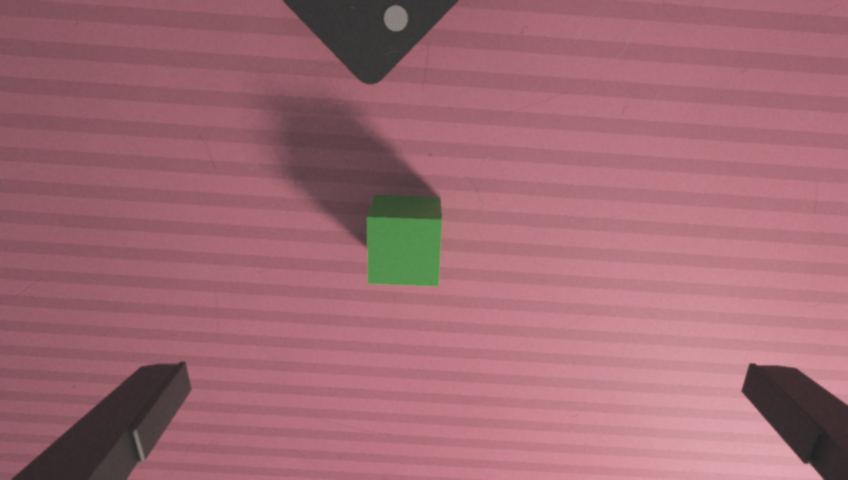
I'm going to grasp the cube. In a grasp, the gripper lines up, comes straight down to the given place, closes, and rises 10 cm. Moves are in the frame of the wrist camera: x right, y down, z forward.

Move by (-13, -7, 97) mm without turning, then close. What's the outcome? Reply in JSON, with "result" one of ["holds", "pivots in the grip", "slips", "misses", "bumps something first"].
{"result": "misses"}

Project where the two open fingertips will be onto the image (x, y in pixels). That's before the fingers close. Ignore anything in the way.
(272, 288) and (546, 288)

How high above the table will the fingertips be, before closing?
12 mm
